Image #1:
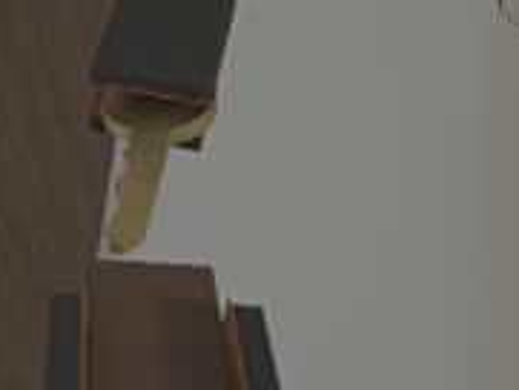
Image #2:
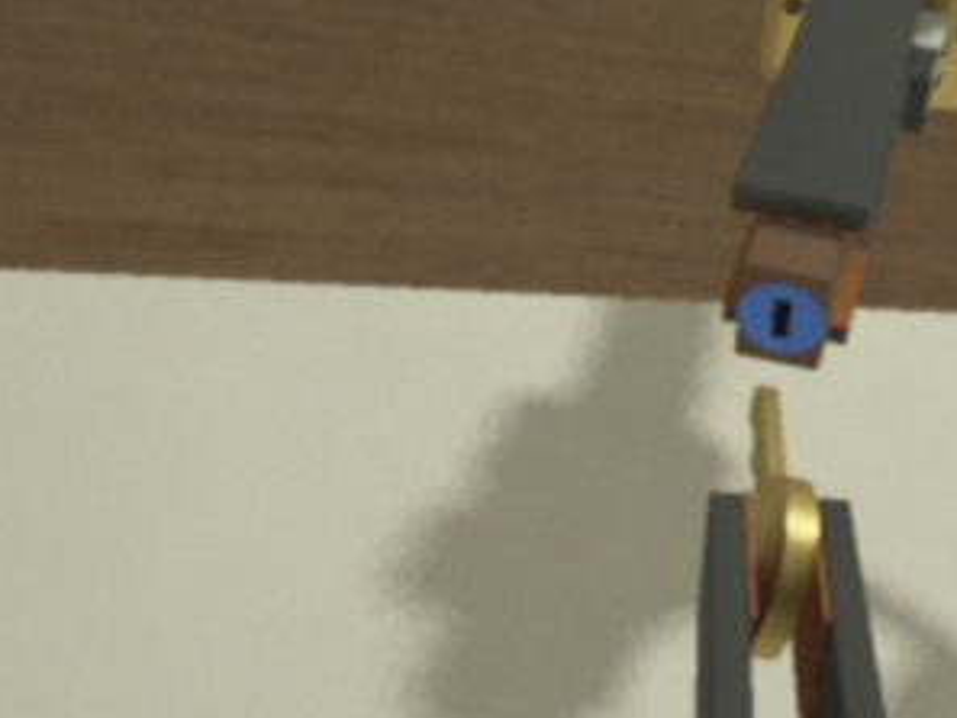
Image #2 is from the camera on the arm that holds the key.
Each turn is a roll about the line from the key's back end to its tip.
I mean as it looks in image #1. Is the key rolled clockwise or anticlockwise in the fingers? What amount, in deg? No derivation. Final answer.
Anticlockwise, 12°

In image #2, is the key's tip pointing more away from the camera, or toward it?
Away

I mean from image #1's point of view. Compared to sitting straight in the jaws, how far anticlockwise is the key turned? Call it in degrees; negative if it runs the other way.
12

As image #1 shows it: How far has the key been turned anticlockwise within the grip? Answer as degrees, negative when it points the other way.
12
